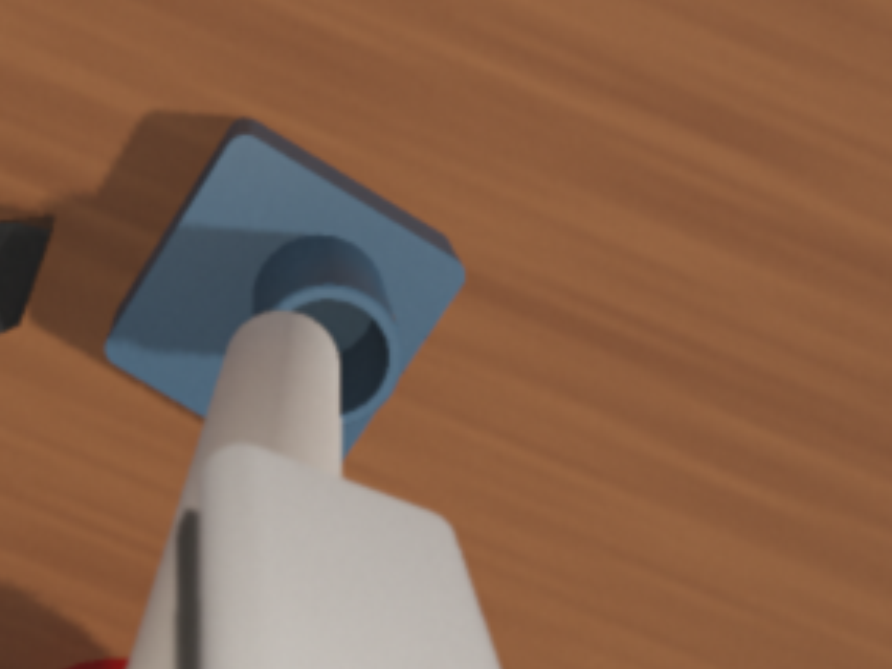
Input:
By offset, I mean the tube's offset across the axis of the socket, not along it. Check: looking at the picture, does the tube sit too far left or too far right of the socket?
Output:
Too far left
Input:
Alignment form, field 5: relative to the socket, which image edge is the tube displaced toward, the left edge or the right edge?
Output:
Left edge
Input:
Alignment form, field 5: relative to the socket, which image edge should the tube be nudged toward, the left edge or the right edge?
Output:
Right edge
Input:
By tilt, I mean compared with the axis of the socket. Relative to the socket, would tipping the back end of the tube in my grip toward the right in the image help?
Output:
Yes
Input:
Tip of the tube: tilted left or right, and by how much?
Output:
Right by 2°
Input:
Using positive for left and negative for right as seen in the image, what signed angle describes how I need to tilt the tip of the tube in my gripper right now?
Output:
2°
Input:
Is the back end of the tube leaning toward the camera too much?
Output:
Yes
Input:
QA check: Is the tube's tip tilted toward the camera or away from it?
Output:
The tip is tilted 5° away from the camera.
